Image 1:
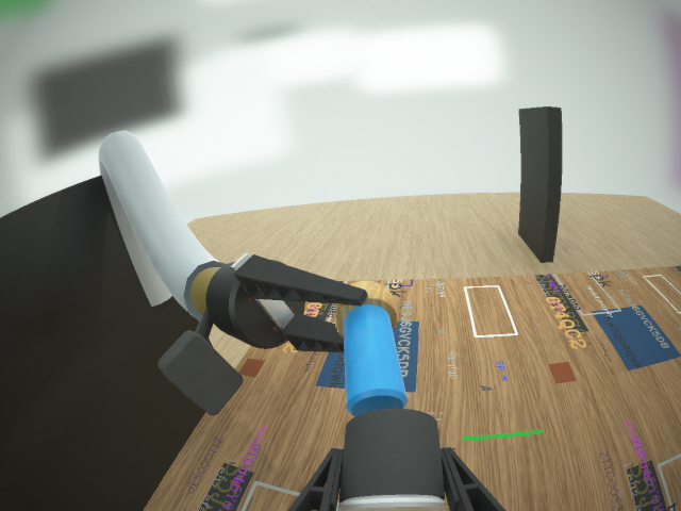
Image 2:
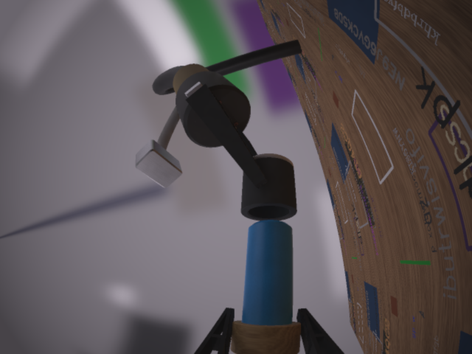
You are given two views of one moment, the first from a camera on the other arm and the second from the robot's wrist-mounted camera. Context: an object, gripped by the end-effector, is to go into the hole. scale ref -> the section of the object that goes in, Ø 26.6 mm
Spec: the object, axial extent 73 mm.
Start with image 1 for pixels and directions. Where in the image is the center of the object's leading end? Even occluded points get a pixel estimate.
[377, 409]
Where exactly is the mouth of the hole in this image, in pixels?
[391, 429]
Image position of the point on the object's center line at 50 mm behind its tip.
[367, 330]
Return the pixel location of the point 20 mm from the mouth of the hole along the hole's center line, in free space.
[390, 388]
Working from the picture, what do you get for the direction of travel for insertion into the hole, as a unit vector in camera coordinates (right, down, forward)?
[-0.07, 0.53, -0.84]
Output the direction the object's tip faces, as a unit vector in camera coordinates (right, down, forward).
[0.04, 0.50, -0.86]
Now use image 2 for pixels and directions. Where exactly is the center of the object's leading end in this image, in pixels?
[270, 227]
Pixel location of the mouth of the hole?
[268, 213]
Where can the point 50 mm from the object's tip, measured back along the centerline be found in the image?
[267, 311]
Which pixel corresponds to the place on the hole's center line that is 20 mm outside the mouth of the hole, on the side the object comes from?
[268, 243]
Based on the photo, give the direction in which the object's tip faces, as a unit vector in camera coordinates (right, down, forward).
[0.07, -0.82, 0.57]
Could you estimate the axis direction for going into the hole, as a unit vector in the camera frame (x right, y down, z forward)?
[0.05, -0.88, 0.48]
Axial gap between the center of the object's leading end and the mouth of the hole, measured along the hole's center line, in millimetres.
11.0 mm
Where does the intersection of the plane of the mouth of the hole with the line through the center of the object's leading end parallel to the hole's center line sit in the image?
[270, 210]
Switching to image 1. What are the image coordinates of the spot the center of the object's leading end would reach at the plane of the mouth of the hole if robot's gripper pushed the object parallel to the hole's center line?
[377, 431]
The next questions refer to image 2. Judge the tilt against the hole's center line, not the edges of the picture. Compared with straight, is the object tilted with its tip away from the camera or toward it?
It's tilted with its tip away from the camera.
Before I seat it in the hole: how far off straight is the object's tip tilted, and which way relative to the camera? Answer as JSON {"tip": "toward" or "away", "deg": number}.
{"tip": "away", "deg": 7}
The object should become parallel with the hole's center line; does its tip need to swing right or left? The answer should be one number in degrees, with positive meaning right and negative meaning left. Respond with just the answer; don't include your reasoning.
0
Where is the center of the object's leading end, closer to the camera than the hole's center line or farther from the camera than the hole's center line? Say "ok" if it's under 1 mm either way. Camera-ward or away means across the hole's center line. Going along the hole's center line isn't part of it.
Closer
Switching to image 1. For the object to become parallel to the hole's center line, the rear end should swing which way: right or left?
Right
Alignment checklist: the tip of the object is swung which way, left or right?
right
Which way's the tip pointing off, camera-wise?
Toward the camera.
